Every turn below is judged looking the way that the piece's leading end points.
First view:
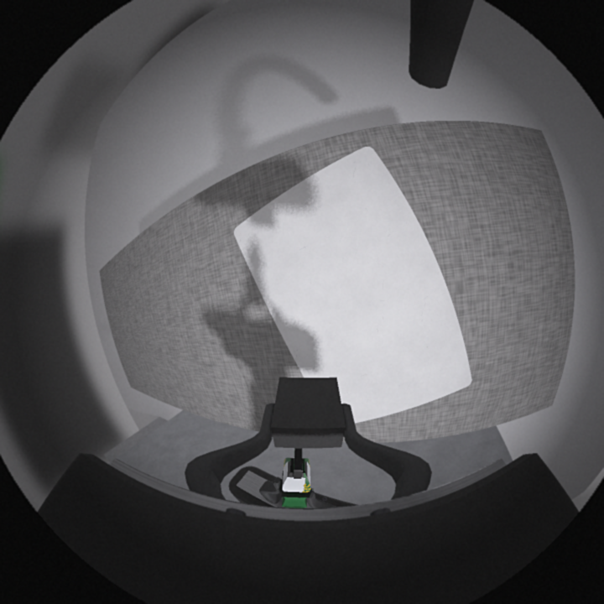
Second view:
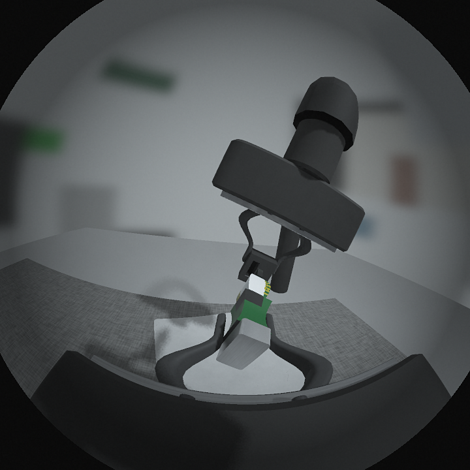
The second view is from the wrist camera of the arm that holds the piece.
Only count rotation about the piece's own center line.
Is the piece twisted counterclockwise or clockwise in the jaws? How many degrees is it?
clockwise, 27°

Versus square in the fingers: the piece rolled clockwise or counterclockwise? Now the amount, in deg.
clockwise, 27°

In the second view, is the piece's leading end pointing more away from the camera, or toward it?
away
